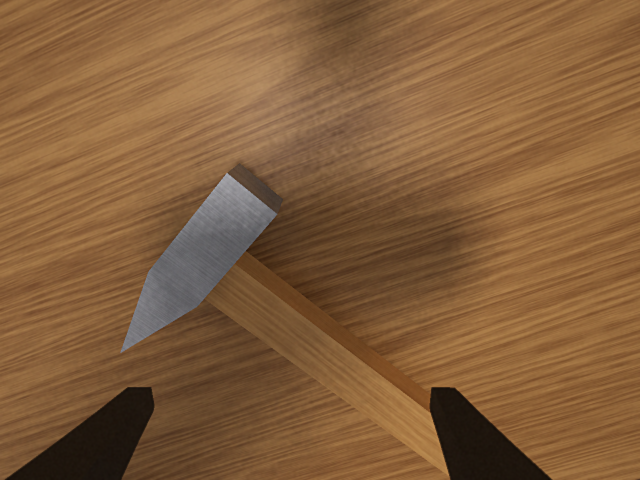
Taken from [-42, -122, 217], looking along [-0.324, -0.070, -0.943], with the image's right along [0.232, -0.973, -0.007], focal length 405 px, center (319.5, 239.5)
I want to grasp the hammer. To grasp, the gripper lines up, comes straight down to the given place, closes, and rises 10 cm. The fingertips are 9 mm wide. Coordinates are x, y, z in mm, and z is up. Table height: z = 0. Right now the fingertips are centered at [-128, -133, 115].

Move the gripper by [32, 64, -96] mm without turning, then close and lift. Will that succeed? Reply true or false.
false

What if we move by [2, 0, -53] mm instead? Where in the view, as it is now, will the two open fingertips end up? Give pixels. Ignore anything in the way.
[202, 307] and [401, 307]

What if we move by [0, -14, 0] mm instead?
[198, 405] and [474, 405]

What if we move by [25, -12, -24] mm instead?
[221, 297] and [469, 297]

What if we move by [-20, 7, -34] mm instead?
[163, 372] and [376, 372]
